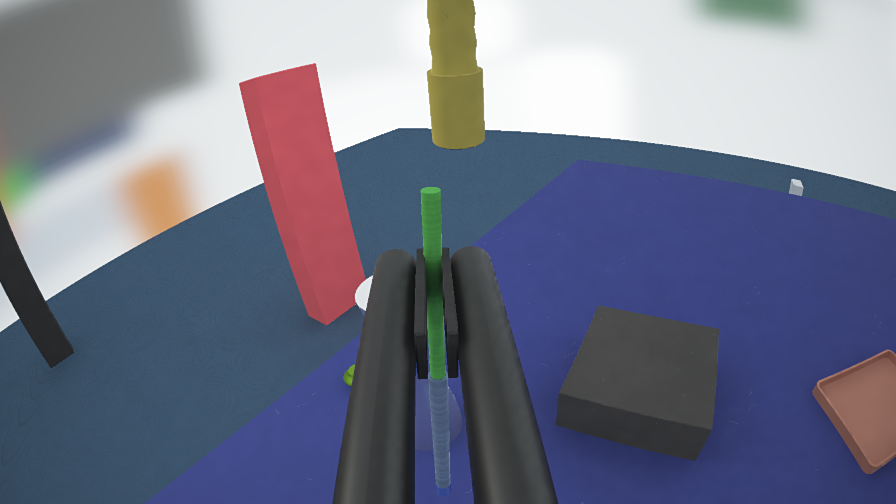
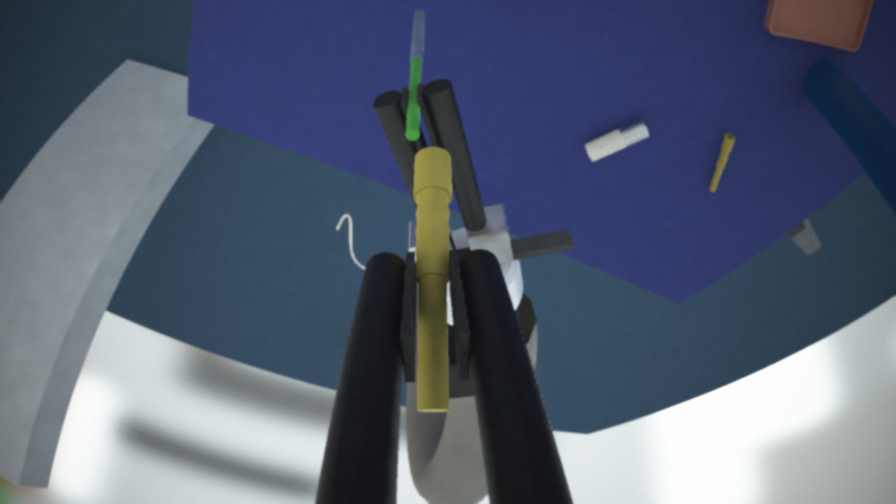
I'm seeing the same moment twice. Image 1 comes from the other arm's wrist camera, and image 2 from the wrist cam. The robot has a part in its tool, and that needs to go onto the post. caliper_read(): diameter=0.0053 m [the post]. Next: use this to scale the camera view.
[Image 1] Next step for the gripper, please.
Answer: Swing the part's back end 3° right and 9° to the far side, pivoting on its leading end. Shift the part 7.5 mm left and 2.3 mm to the far side. Then push it straight on.

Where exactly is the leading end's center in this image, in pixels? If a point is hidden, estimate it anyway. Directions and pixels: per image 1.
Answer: (458, 139)

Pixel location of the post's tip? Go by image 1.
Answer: (430, 190)

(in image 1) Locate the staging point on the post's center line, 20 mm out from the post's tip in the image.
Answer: (428, 115)

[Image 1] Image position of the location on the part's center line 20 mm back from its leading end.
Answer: (454, 61)

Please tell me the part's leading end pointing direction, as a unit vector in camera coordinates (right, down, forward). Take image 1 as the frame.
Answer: [0.06, 0.79, 0.61]

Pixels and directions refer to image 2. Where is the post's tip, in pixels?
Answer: (412, 135)

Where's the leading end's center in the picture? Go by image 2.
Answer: (432, 158)

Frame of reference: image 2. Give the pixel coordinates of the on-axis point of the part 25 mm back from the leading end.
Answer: (432, 215)

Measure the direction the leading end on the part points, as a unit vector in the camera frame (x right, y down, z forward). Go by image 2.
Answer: [-0.02, -0.88, 0.48]

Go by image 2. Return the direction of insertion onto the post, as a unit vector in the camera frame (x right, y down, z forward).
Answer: [-0.04, -0.79, 0.62]

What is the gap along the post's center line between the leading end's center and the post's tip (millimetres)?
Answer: 14.2

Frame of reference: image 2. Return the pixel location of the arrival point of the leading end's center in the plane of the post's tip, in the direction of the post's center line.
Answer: (432, 136)

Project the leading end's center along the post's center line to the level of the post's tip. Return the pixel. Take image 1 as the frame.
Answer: (459, 192)
